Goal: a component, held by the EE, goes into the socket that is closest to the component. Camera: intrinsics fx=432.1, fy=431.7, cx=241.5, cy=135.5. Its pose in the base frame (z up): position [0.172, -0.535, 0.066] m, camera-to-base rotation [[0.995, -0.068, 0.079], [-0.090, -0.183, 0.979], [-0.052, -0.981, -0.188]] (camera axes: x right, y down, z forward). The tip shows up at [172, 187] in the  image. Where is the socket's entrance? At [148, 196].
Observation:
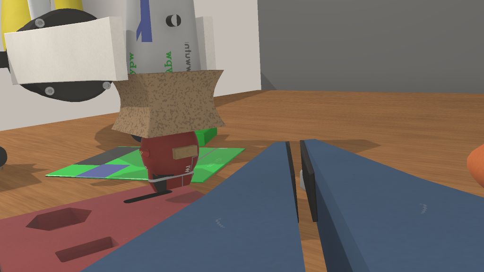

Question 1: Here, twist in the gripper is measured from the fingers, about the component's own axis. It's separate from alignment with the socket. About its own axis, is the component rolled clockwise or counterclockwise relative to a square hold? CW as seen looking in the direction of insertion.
Counterclockwise

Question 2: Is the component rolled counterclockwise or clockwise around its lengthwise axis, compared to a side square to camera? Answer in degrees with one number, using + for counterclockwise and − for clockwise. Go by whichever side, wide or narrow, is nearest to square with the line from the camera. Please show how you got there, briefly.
Across its tip, its midline runs from [155, 191] to [188, 183]
Square to the camera, that would run from [152, 189] to [191, 185]
So it's rolled about 30° counterclockwise
So: 30

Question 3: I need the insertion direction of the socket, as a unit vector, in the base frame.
[0.00, 0.00, -1.00]

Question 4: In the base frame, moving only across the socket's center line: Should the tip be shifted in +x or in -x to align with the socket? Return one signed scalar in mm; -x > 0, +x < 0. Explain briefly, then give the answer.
Move right ≈ -9.8 mm, along [0.99, 0.12, 0.00]
Move away from the camera ≈ 2.8 mm, along [-0.12, 0.99, 0.00]
x: -9.8 × 0.99 + 2.8 × -0.12 = -10.0 mm
So: 10.0

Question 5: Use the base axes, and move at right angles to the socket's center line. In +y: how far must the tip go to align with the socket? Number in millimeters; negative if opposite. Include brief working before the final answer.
Move right ≈ -9.8 mm, along [0.99, 0.12, 0.00]
Move away from the camera ≈ 2.8 mm, along [-0.12, 0.99, 0.00]
y: -9.8 × 0.12 + 2.8 × 0.99 = 1.6 mm
So: 1.6

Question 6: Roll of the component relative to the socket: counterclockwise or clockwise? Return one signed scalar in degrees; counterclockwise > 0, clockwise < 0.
4

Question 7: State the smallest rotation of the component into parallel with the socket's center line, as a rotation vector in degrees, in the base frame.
[0, -1, 0]

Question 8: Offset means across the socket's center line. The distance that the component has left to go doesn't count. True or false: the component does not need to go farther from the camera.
False

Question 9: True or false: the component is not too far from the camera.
True

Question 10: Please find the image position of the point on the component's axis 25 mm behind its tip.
[168, 126]

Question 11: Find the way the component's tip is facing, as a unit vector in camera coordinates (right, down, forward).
[0.03, 0.98, 0.18]

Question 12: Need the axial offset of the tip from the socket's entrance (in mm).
3.5

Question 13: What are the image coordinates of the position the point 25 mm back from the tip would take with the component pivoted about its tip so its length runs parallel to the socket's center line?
[167, 126]

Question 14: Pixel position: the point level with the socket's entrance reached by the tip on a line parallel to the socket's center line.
[173, 195]

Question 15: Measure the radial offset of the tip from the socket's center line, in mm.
10.2
